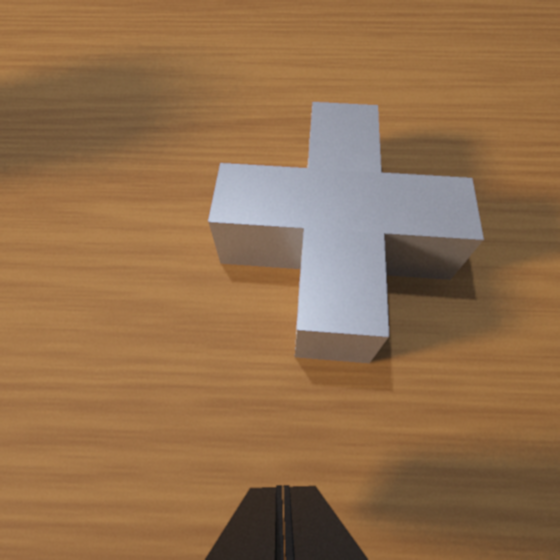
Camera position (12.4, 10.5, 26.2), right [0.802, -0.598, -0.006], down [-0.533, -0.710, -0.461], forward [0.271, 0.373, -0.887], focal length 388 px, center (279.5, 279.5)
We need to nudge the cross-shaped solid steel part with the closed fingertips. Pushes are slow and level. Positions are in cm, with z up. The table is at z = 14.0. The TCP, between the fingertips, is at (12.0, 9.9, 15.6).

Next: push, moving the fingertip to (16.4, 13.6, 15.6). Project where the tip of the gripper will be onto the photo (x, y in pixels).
(327, 297)

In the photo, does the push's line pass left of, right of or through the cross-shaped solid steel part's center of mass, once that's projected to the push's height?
Through it

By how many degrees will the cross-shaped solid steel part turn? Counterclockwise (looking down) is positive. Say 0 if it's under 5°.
0
